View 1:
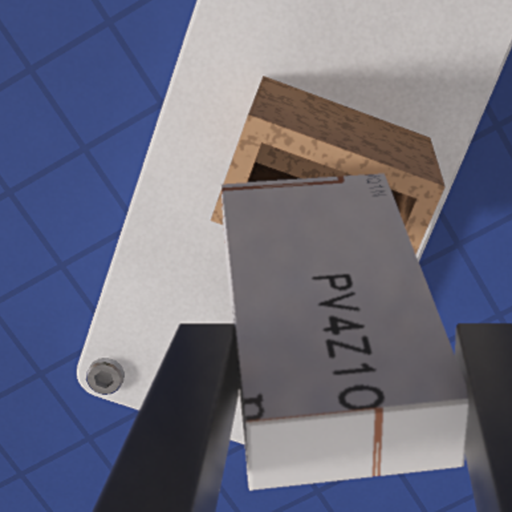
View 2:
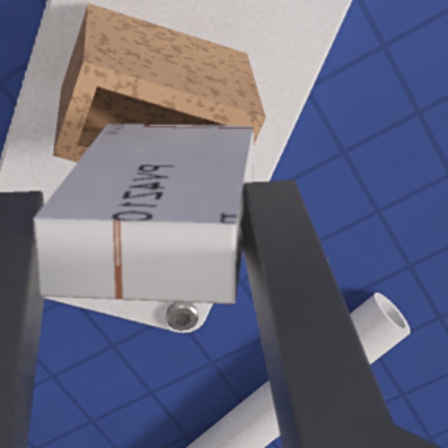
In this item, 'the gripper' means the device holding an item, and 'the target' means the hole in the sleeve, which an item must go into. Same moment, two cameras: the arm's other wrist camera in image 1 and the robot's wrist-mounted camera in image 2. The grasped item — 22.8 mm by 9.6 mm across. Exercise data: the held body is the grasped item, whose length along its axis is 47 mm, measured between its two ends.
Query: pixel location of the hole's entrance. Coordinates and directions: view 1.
x=327, y=203
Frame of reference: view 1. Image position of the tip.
x=303, y=206
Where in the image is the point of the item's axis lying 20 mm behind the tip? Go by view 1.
x=323, y=290
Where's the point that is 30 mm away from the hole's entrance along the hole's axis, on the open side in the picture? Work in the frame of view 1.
x=322, y=287
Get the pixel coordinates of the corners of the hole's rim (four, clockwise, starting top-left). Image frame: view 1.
x=261, y=142, x=417, y=198, x=390, y=263, x=237, y=208
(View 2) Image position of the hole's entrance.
x=158, y=136
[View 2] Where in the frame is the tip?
x=180, y=154
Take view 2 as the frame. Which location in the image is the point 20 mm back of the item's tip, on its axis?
x=164, y=191
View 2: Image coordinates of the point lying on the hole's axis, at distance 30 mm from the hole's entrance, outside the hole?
x=166, y=237
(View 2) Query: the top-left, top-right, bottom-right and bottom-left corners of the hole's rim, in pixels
x=96, y=85, x=240, y=129, x=216, y=184, x=77, y=144
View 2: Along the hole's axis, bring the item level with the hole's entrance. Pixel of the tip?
x=178, y=141
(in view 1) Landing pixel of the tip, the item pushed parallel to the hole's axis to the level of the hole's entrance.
x=304, y=197
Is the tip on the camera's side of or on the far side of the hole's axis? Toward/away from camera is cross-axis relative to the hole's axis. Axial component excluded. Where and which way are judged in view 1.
Camera's side
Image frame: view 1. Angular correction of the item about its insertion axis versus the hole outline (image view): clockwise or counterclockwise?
clockwise
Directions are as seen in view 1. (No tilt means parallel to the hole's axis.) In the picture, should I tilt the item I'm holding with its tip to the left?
No
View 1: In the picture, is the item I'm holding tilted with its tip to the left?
Yes
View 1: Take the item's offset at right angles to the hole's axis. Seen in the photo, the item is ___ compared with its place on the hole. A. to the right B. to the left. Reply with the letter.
B
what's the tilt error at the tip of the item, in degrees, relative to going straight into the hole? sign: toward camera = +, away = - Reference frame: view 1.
+12°
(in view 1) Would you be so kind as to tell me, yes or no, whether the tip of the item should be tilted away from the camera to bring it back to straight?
Yes
